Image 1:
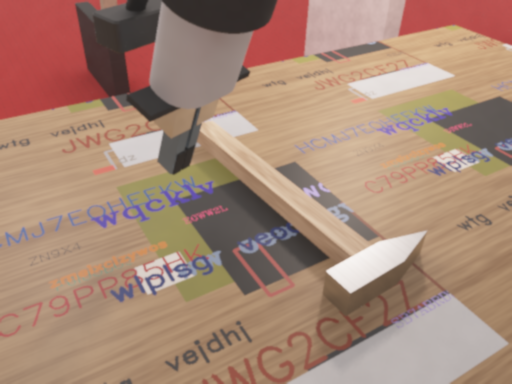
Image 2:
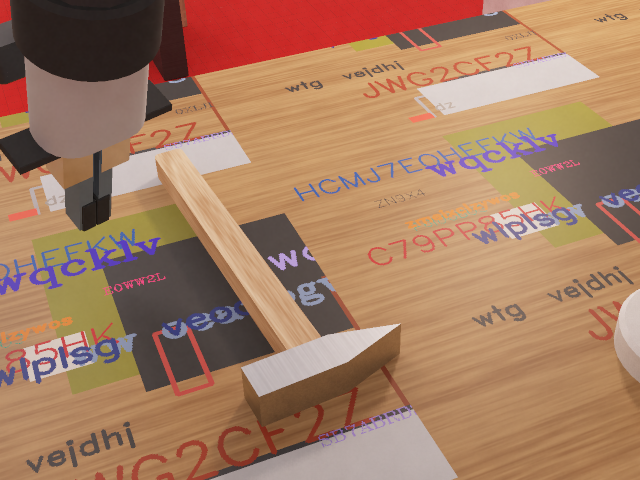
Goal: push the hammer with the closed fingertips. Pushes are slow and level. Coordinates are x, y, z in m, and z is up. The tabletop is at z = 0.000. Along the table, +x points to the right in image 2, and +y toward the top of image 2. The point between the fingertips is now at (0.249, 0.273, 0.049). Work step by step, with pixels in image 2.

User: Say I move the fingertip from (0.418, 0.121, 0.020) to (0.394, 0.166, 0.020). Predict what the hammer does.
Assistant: Center of mass: (299, 352)
Path: (357, 423) to (312, 361)
Looking along the push, its line passes 0.001 m left of the center of mass.
That leaves almost no lever to turn it.
Answer: It slides along with almost no turn.
